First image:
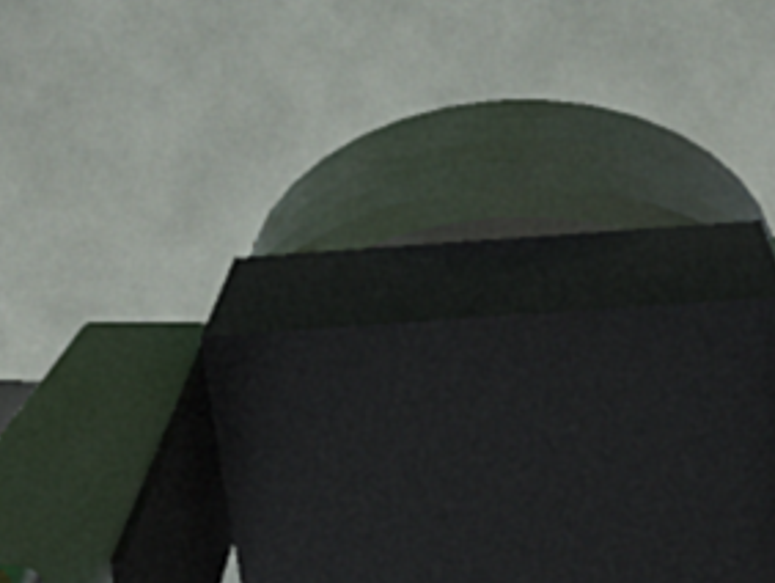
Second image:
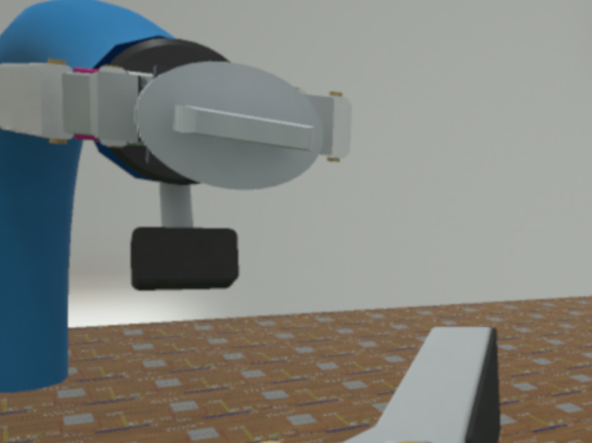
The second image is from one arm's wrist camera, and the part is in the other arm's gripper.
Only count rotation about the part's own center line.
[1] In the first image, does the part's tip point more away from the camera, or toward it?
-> Away
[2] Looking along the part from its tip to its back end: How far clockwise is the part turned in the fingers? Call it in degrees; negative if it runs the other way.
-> 4
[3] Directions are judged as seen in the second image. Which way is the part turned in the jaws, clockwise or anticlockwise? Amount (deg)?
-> 4 deg clockwise
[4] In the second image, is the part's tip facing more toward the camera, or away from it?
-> Toward
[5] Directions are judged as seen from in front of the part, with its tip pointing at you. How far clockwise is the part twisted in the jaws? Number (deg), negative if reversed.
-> 4
